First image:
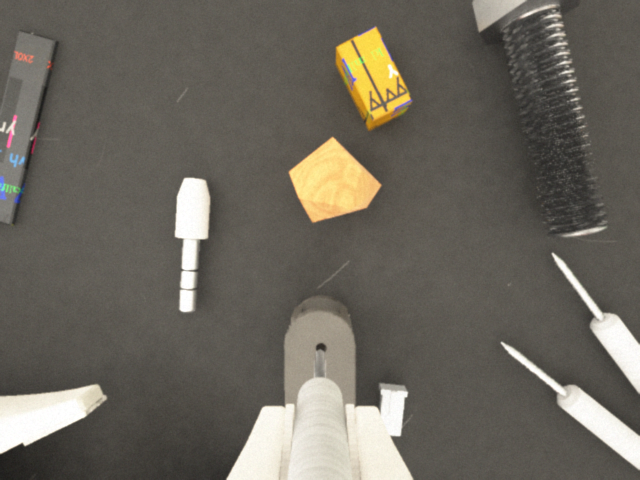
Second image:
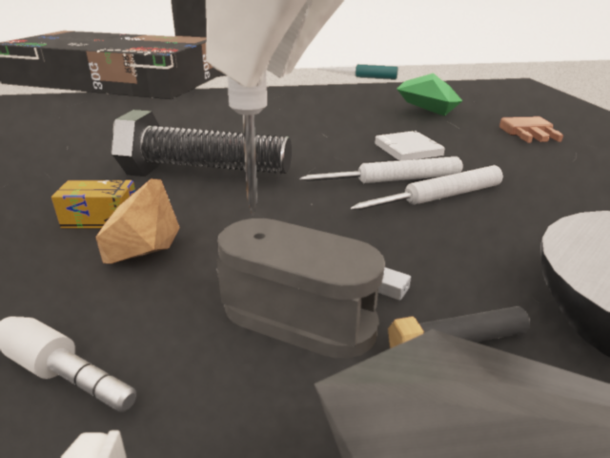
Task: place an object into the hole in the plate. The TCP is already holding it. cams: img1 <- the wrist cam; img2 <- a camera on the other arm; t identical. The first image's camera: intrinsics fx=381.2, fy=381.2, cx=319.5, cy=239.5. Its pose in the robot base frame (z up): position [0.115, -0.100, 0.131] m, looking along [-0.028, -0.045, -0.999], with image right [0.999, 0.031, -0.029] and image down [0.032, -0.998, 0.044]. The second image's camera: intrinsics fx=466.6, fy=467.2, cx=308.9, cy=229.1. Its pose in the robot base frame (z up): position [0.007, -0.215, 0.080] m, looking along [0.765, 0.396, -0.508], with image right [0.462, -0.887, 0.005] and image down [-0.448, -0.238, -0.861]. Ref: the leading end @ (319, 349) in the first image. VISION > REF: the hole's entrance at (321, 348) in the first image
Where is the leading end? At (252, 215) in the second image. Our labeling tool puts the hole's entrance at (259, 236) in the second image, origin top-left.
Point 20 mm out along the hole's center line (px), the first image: (319, 370)
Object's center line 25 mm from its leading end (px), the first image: (319, 382)
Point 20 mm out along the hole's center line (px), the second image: (256, 178)
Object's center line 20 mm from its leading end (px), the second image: (250, 154)
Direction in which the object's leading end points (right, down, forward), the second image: [-0.02, 0.87, 0.49]
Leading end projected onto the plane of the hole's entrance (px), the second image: (254, 235)
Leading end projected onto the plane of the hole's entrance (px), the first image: (320, 343)
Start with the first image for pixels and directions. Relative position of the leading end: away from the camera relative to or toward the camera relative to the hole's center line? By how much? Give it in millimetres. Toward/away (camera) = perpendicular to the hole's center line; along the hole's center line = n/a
Toward, 1.8 mm
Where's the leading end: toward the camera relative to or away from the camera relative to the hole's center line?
Toward
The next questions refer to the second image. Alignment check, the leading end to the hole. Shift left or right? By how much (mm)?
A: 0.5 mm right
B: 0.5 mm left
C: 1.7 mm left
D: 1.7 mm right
D
